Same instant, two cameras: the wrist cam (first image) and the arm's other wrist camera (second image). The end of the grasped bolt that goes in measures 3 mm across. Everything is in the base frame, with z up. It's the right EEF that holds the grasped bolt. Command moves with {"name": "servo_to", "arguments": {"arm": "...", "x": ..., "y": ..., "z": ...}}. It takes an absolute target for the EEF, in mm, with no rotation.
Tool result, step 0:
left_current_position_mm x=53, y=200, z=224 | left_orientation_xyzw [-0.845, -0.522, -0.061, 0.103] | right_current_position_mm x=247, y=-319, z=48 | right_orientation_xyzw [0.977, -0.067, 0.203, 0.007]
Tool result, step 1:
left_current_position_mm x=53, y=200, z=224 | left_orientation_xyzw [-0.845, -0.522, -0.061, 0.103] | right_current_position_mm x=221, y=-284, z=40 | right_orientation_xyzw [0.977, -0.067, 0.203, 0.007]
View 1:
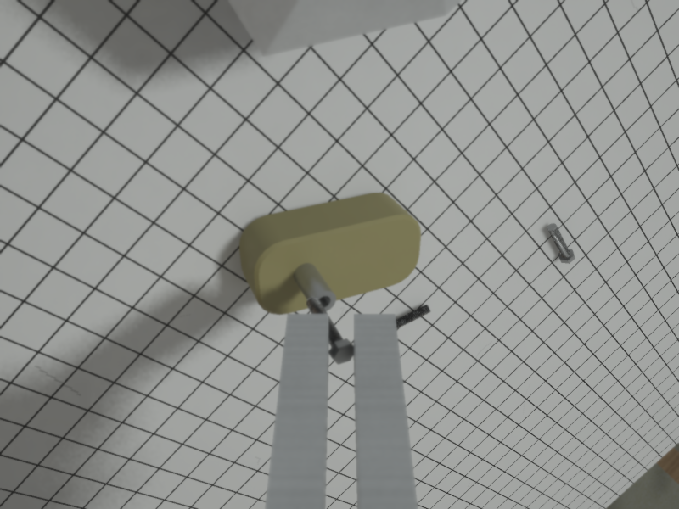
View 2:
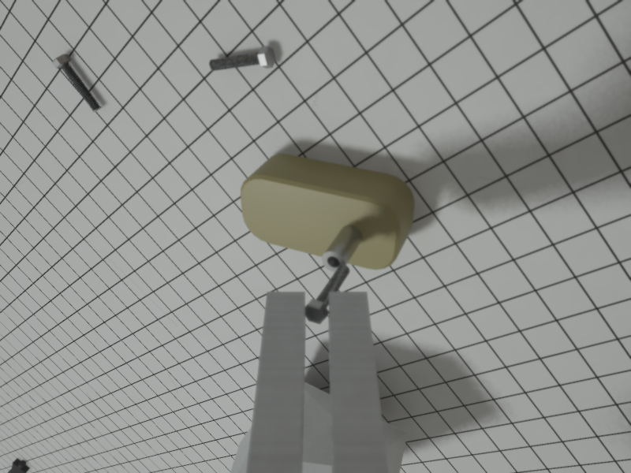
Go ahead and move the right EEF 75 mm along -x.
{"name": "servo_to", "arguments": {"arm": "right", "x": 146, "y": -284, "z": 40}}
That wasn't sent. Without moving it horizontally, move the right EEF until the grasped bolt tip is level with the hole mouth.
{"name": "servo_to", "arguments": {"arm": "right", "x": 221, "y": -284, "z": 40}}
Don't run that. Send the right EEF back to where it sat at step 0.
{"name": "servo_to", "arguments": {"arm": "right", "x": 247, "y": -319, "z": 48}}
